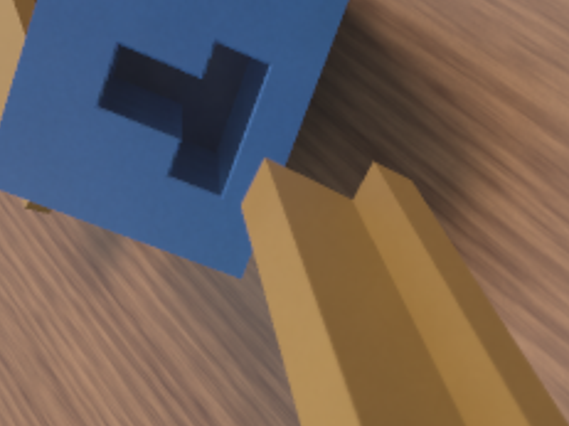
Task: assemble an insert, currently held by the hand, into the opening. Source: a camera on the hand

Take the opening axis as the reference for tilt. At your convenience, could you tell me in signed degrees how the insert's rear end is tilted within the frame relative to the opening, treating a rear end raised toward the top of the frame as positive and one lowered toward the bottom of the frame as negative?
-8°
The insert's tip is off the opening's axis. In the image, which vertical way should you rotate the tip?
Down
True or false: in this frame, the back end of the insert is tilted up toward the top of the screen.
False
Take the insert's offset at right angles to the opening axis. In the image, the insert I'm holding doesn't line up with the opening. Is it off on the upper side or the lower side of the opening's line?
lower
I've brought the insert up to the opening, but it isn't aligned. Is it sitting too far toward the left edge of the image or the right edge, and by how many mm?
The right edge, 17.9 mm
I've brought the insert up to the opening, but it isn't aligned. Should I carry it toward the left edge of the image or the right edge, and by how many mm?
The left edge, 17.9 mm
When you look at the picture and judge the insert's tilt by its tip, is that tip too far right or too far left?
The tip is too far left.
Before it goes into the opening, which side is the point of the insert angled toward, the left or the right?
It's angled toward the left.
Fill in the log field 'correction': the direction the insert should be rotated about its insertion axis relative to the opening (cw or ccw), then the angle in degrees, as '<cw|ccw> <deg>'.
ccw 5
